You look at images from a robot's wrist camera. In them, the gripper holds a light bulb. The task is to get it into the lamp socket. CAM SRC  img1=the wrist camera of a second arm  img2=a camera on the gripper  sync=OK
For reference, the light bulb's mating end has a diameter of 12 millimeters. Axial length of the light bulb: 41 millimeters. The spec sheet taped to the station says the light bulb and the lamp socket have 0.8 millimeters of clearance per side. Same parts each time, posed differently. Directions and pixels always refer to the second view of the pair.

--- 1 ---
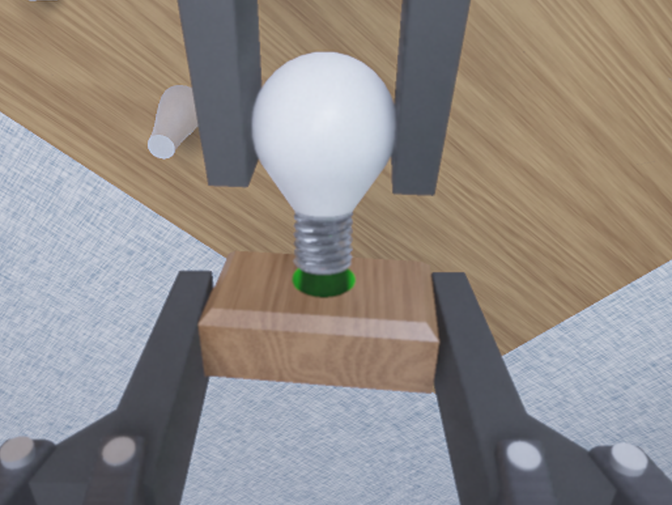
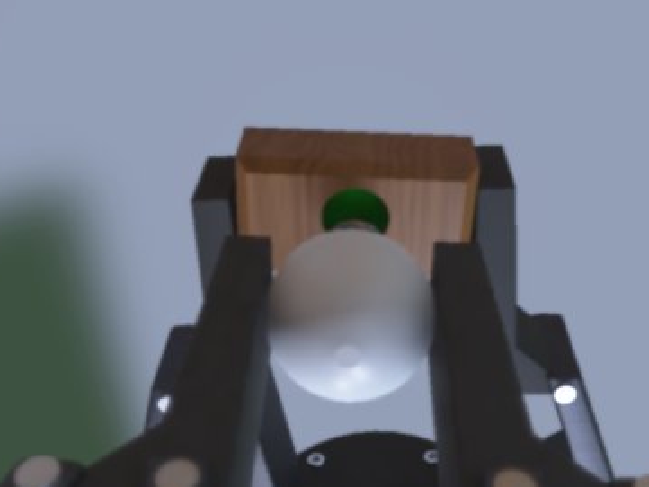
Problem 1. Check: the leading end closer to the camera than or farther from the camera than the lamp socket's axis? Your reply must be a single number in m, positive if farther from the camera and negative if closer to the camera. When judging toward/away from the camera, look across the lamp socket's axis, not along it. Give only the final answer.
0.0030
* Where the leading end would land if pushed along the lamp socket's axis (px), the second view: (355, 231)

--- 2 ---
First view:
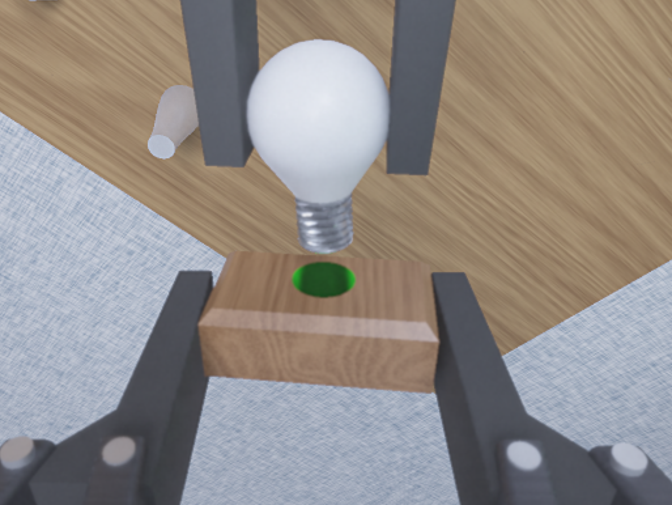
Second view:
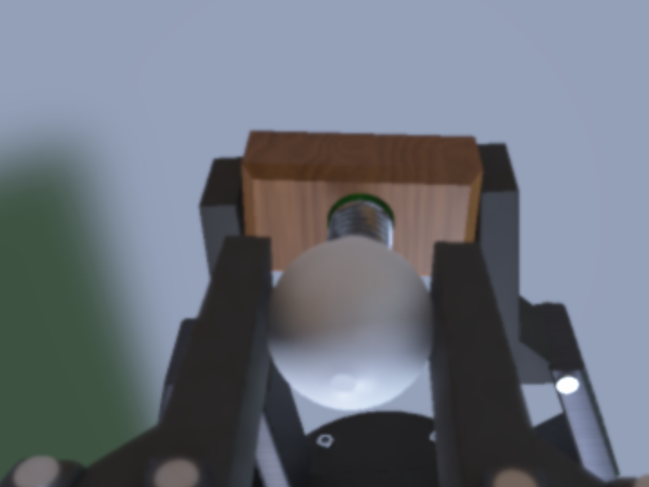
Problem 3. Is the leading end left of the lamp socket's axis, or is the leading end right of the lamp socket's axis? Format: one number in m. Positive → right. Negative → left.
0.0000
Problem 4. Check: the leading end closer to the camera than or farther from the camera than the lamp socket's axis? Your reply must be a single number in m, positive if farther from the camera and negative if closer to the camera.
-0.0041
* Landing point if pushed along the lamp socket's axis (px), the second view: (361, 204)

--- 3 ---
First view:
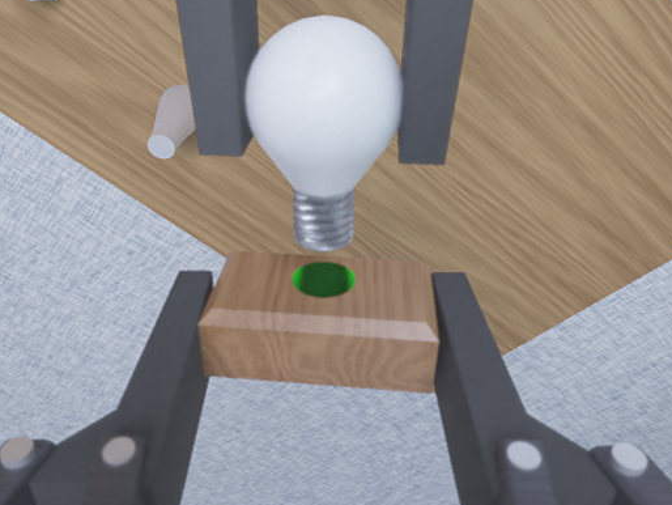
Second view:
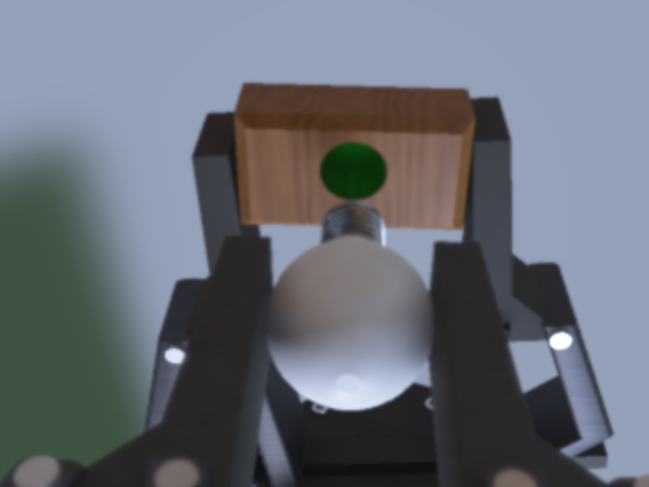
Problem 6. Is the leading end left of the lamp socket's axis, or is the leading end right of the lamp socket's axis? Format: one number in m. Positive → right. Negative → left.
0.0002
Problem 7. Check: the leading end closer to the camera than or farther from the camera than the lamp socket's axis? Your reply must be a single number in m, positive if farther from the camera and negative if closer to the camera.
0.0040
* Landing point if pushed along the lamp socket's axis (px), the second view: (353, 189)
